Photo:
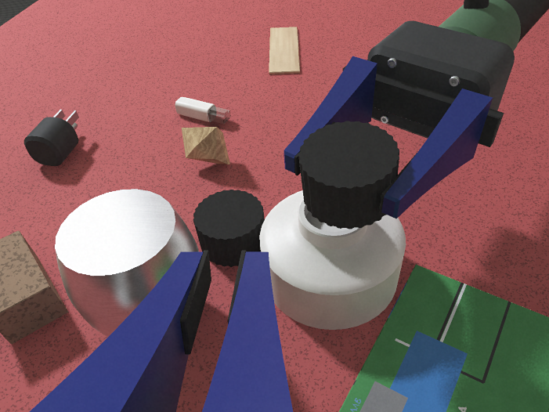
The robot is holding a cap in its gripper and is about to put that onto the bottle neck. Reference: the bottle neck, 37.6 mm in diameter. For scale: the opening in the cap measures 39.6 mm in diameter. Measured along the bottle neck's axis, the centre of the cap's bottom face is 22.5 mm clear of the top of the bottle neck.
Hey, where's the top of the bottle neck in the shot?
(333, 210)
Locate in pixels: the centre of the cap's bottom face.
(348, 193)
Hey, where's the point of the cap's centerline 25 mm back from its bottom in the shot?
(348, 153)
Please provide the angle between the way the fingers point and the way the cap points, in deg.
95°
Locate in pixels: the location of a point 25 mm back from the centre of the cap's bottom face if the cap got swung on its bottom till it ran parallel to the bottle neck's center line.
(352, 151)
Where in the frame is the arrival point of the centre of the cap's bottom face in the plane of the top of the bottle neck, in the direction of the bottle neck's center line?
(346, 226)
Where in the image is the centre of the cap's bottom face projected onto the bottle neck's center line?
(334, 178)
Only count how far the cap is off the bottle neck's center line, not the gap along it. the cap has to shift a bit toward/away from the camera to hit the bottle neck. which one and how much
away, 10.9 mm
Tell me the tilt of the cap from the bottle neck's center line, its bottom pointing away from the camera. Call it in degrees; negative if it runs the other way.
4
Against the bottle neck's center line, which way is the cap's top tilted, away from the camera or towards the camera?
towards
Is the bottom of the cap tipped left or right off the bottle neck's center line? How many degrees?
right, 3°
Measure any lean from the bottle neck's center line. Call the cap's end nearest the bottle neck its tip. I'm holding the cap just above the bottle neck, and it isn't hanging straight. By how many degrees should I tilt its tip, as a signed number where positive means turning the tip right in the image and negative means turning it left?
-3°
